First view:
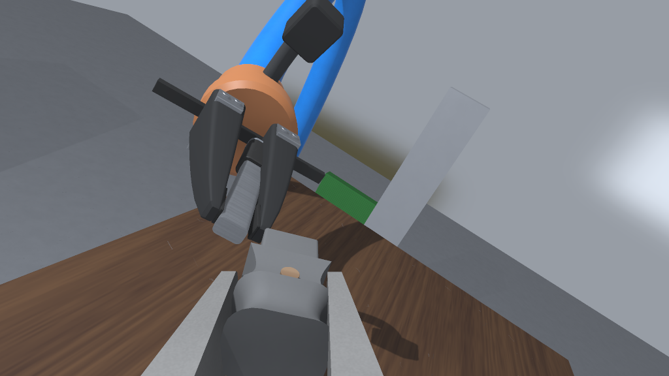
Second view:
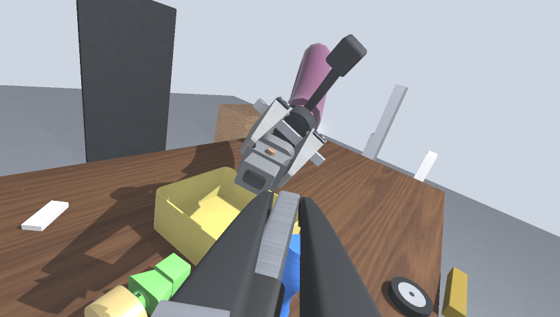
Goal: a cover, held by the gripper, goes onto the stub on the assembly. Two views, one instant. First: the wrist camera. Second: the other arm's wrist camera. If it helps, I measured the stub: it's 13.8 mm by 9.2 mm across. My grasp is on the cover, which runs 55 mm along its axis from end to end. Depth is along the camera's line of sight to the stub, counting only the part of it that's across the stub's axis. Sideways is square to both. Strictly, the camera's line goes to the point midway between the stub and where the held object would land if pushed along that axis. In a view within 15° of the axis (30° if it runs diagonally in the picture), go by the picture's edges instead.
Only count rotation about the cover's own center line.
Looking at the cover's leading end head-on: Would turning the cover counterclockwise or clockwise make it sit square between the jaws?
clockwise
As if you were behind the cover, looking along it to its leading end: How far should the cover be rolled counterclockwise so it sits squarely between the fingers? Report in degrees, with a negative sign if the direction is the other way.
15.8
